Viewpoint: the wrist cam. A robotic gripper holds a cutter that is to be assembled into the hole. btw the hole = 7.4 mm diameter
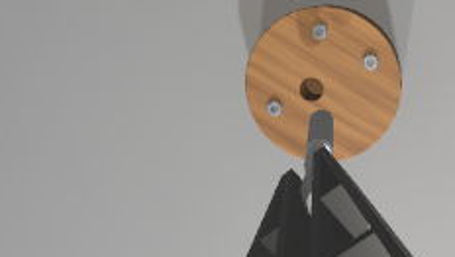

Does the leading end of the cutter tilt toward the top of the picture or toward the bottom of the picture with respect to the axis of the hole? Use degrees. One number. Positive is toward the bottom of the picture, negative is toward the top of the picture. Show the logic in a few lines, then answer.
Leading end at (321, 120)
20 mm back along its center line: (320, 141)
If it were straight, that would be at (313, 134)
The difference has a component of 7.5 px toward the bottom of the picture
At about 3.84 px/mm, that's 7.5 / 3.84 = 2.0 mm
Its rear end leans asin(2.0 / 20) = 6° that way, so its leading end points toward the top of the picture
Answer: -6

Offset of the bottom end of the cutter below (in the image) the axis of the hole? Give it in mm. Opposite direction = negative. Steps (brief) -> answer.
Leading end at (321, 120), hole at (311, 89)
Gap along the axis ≈ 16.3 mm
Pushed straight in, it lands at (327, 111)
Its miss has a component of 21.7 px toward the bottom of the picture
Scale that way ≈ 3.27 px/mm
Offset = 21.7 / 3.27 = 6.6 mm
Answer: 6.6

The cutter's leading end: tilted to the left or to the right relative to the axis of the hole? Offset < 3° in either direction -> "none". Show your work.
Leading end at (321, 120)
20 mm back along its center line: (320, 141)
If it were straight, that would be at (313, 134)
The difference has a component of 7.1 px to the right
At about 3.89 px/mm, that's 7.1 / 3.89 = 1.8 mm
Its rear end leans asin(1.8 / 20) = 5° that way, so its leading end points to the left
Answer: left

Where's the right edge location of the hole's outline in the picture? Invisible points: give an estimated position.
(323, 89)

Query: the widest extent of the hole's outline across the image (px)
24

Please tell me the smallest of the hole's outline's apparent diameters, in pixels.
24

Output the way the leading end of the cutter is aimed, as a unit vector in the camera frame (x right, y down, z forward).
[0.09, -0.29, 0.95]
